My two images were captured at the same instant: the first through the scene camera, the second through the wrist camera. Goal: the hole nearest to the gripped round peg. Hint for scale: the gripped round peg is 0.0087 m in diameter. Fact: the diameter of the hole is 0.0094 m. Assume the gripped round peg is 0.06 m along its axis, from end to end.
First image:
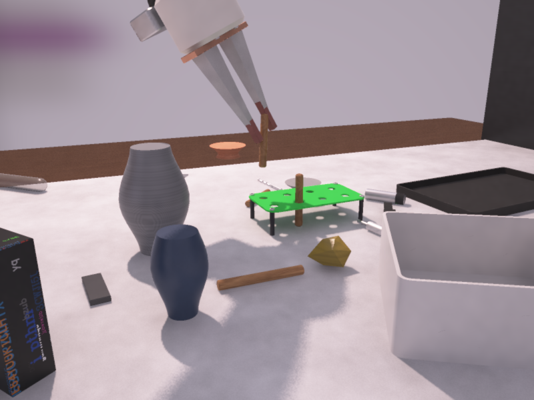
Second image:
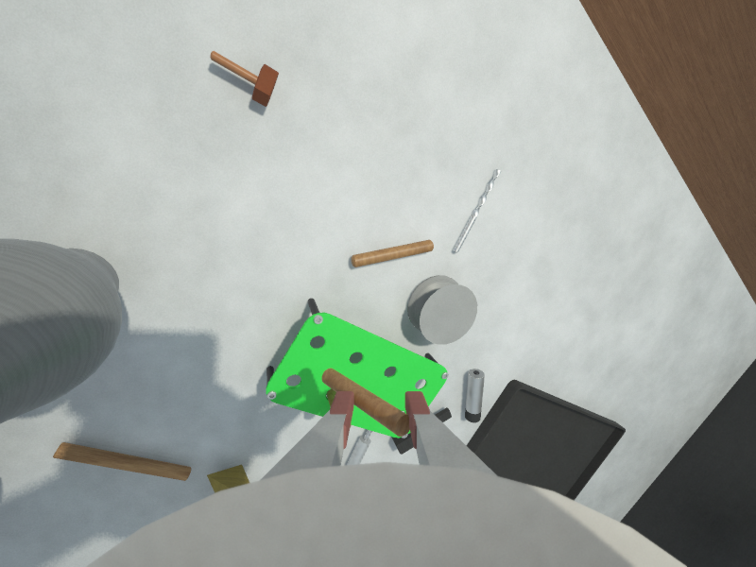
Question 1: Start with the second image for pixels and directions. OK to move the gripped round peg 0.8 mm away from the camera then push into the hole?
Not yet. Swing the gripped round peg's tail end 21.3 deg left and 5.3 deg away from the camera, pivoting on its tip. Then make that move, and slide it straight in.
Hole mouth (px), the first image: (263, 197)
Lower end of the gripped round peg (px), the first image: (262, 167)
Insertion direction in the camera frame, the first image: [0.01, 0.95, 0.31]
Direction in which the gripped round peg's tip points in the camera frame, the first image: [-0.04, 1.00, -0.07]
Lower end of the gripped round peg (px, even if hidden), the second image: (327, 375)
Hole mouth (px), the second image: (317, 343)
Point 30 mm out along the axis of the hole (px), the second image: (326, 370)
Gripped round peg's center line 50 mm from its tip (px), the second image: (389, 416)
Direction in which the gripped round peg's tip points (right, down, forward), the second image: [-0.62, -0.12, 0.77]
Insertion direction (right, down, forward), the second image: [-0.33, -0.33, 0.89]
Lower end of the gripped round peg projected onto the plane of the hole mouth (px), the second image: (316, 342)
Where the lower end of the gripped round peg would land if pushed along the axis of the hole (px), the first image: (262, 197)
